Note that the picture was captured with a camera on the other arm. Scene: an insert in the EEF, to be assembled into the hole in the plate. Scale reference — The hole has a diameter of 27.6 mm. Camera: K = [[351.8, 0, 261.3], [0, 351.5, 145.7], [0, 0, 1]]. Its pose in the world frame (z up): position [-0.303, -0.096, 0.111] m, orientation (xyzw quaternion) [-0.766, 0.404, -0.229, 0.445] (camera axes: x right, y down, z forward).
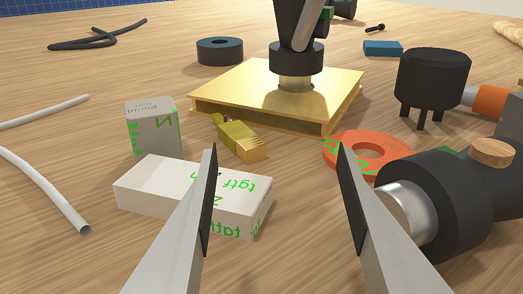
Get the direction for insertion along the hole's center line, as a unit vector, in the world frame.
[0.00, 0.00, -1.00]
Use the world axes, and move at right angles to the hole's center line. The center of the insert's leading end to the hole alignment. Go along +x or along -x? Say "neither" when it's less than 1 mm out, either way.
-x
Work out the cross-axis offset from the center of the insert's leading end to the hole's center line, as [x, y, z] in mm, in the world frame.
[-3.4, -3.0, 0.0]
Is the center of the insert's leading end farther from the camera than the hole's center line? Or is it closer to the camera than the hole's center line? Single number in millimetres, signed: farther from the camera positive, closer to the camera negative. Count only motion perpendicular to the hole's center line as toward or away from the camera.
4.4
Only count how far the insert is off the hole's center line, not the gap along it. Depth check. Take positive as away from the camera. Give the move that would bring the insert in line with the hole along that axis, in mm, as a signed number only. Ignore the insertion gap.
-4.4
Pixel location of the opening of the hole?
[296, 85]
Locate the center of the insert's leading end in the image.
[294, 83]
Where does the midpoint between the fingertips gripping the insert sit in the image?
[293, 43]
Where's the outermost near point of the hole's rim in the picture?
[295, 92]
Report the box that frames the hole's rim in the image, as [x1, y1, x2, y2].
[278, 80, 313, 92]
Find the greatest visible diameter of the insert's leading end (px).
31
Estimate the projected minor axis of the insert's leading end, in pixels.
10
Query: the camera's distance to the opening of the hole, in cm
27.9 cm
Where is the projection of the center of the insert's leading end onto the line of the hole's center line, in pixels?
[296, 85]
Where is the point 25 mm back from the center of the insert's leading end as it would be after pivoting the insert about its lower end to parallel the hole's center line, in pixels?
[296, 51]
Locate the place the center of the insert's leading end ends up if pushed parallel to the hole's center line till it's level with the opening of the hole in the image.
[294, 83]
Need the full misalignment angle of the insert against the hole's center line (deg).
0
